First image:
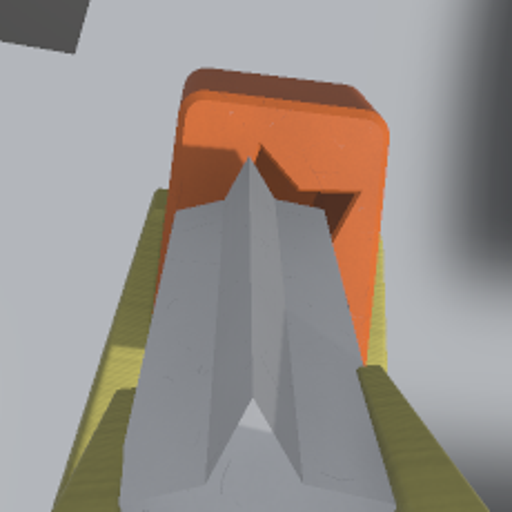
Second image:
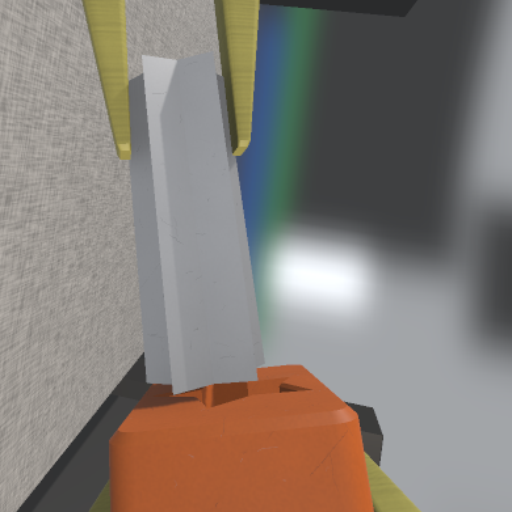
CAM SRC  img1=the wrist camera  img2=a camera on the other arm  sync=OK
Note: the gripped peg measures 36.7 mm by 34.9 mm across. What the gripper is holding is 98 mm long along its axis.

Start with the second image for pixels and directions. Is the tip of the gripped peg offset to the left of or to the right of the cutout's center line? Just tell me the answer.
Left
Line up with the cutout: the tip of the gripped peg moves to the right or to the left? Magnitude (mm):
7.3 mm right
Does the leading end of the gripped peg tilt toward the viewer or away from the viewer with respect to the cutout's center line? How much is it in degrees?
2° away
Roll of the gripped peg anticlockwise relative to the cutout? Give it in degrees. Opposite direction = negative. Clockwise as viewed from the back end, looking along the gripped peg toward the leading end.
-10
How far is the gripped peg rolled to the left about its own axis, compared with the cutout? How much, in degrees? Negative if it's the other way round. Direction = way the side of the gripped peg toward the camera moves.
10
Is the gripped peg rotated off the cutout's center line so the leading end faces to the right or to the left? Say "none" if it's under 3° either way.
none
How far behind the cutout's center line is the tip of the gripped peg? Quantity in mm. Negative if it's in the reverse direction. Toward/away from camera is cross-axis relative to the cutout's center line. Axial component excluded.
1.7
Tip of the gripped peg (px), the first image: (250, 234)
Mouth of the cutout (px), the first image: (277, 239)
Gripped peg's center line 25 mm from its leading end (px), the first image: (250, 282)
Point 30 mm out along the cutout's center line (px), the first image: (288, 293)
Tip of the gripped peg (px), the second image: (209, 376)
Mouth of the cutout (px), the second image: (235, 387)
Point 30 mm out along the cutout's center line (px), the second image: (225, 280)
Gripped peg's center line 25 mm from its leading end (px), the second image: (199, 288)
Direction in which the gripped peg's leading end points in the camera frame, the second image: [0.13, 0.96, -0.26]
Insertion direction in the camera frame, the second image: [0.10, 0.95, -0.30]
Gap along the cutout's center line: 3.3 mm
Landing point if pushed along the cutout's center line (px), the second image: (210, 389)
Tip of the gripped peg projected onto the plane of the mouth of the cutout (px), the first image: (249, 229)
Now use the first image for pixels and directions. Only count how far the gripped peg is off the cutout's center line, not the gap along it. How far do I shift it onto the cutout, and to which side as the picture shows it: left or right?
6.6 mm to the right
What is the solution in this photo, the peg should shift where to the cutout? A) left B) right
B
